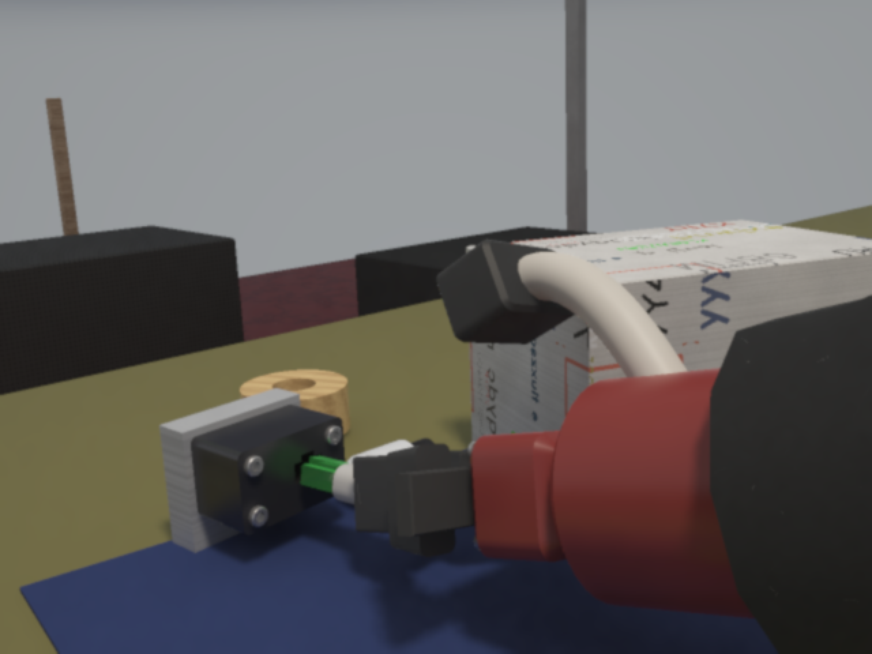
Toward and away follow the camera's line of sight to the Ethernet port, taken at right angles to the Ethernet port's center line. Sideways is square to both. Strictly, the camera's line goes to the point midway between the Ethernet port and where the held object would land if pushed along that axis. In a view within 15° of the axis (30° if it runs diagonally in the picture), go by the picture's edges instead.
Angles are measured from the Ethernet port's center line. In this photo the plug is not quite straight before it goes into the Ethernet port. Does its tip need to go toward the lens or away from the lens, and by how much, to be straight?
Away from the lens, 4°

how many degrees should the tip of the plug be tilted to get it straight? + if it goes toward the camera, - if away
-4°

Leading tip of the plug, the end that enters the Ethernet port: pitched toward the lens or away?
Toward the lens

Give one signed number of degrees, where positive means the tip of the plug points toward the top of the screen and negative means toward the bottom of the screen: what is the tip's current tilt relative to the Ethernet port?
-3

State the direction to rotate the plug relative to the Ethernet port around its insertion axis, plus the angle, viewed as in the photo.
counterclockwise, 14°

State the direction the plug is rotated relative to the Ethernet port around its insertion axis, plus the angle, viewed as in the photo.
clockwise, 14°

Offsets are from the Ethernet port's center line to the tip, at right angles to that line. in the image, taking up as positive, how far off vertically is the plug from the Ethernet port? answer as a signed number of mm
-0.7 mm
